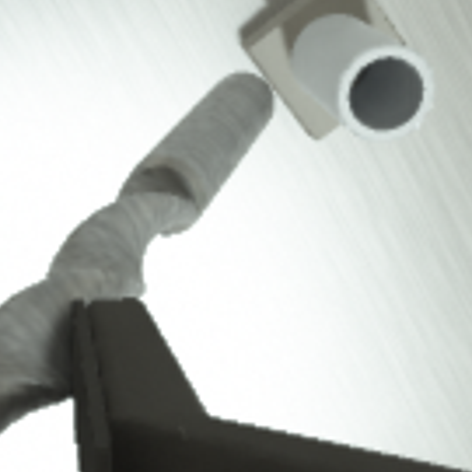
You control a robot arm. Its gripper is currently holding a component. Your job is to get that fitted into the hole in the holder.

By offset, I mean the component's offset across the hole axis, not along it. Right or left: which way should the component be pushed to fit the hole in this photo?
It should be pushed to the right.

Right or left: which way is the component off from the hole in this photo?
It's off to the left.

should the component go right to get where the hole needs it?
yes

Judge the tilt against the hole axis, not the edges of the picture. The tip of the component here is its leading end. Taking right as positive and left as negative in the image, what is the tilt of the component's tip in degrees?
20°

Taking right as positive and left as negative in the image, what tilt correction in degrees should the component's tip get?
-20°

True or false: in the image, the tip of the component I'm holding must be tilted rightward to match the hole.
False
